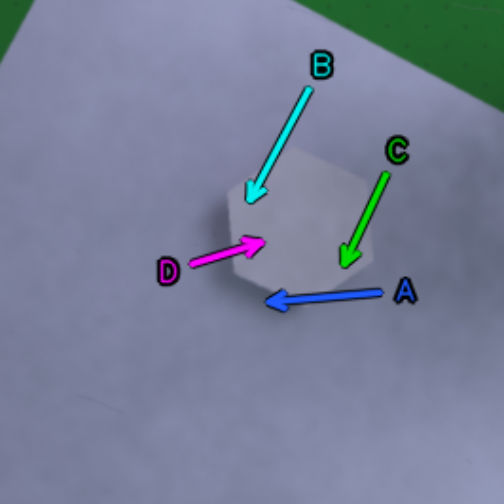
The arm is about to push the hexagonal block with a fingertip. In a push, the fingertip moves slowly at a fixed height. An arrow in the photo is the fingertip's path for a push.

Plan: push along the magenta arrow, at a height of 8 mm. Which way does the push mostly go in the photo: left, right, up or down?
right

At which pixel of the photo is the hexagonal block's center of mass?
(299, 228)

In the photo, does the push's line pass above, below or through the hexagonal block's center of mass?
Through it

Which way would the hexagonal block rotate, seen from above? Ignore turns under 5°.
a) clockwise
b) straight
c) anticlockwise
b
